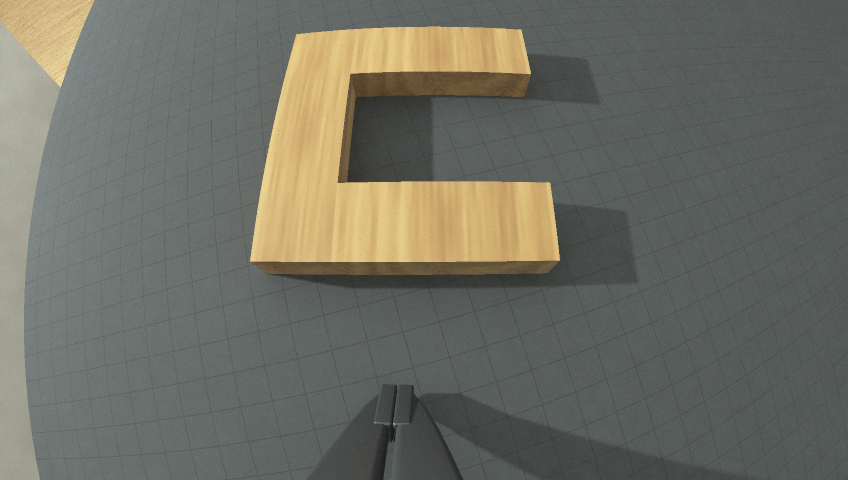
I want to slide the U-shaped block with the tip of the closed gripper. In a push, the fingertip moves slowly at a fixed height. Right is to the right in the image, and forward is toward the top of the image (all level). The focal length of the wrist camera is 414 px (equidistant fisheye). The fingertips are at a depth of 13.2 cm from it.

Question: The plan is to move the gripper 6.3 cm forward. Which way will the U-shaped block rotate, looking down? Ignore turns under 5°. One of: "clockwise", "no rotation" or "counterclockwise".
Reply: no rotation

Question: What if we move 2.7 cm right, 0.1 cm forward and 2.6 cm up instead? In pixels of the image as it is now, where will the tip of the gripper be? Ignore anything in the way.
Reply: [488, 389]

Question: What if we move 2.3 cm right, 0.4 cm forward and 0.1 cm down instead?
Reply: [465, 382]
